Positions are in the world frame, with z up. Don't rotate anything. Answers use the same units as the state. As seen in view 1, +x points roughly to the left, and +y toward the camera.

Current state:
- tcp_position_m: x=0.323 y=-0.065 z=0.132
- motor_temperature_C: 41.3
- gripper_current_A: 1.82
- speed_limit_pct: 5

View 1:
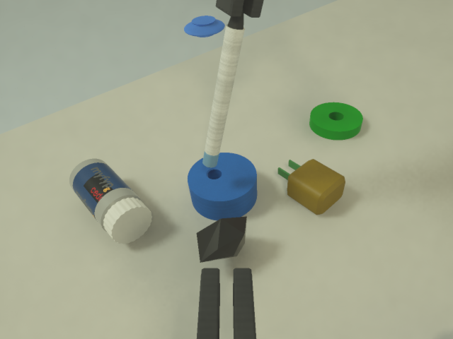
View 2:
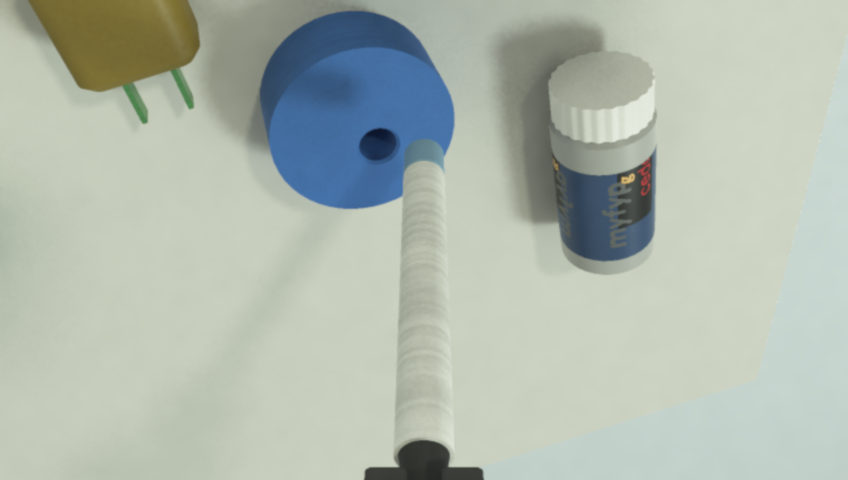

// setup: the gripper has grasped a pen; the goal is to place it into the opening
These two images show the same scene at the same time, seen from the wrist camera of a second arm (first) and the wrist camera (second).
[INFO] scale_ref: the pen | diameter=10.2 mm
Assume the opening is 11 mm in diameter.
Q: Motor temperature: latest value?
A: 41.3 C

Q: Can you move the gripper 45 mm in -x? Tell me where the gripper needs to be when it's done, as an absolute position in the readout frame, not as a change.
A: x=0.278 y=-0.065 z=0.132
